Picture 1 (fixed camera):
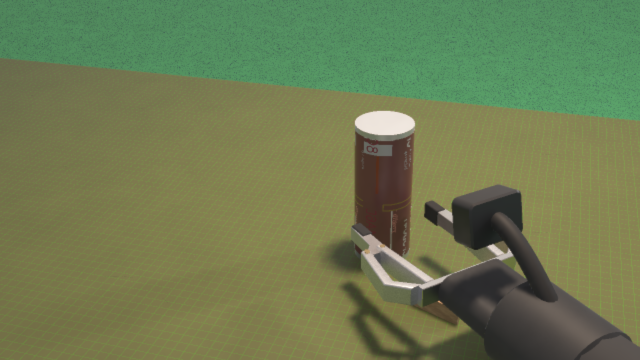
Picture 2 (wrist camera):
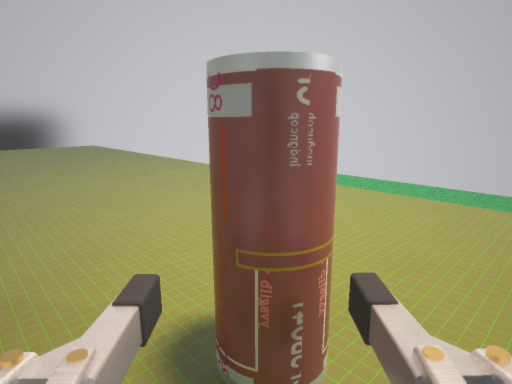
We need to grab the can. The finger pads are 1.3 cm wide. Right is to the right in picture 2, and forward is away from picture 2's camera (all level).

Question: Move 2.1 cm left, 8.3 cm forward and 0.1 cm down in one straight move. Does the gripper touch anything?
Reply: Yes.

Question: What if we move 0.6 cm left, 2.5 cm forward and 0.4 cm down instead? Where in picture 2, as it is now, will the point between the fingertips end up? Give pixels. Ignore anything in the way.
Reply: (241, 271)

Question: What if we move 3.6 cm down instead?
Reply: (255, 377)
